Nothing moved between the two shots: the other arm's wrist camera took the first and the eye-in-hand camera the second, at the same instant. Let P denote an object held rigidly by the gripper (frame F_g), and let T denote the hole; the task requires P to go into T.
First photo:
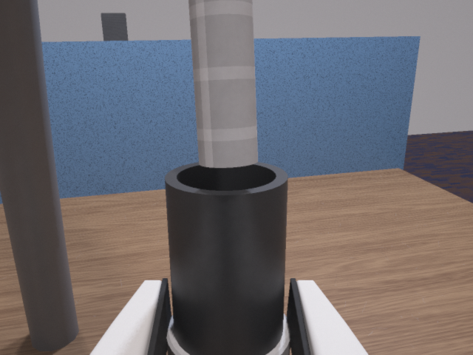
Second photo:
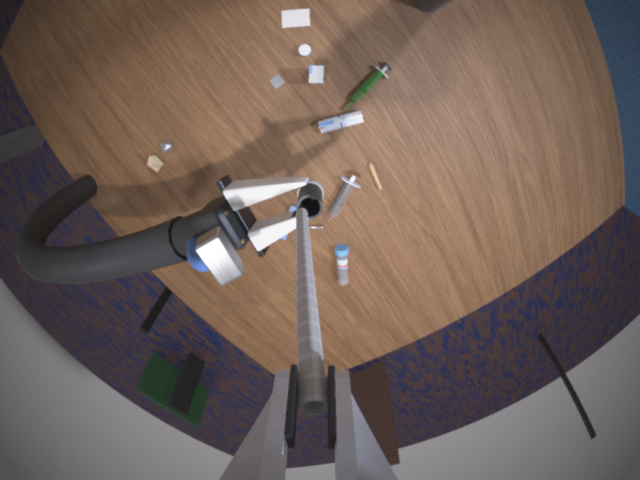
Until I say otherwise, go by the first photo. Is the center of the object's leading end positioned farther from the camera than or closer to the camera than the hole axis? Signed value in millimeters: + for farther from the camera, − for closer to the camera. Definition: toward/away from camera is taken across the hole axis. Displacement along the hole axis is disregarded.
-7.4
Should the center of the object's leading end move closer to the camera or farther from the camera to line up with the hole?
farther
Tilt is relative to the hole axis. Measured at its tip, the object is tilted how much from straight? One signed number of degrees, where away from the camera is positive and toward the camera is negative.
-4.8°
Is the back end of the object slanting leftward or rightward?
It slants leftward.
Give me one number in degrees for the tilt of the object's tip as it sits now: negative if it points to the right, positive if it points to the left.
-2.1°
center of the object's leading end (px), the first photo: (228, 162)
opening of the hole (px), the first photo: (226, 174)
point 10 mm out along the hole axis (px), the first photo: (225, 118)
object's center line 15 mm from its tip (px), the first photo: (223, 62)
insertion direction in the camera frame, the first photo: [0.01, 0.96, 0.28]
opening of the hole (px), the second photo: (309, 207)
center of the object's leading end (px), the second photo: (301, 213)
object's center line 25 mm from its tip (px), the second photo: (302, 224)
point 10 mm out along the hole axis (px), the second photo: (309, 212)
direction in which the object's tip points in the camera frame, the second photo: [-0.08, -0.43, 0.90]
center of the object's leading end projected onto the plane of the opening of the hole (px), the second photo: (301, 211)
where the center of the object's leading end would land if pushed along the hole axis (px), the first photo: (228, 188)
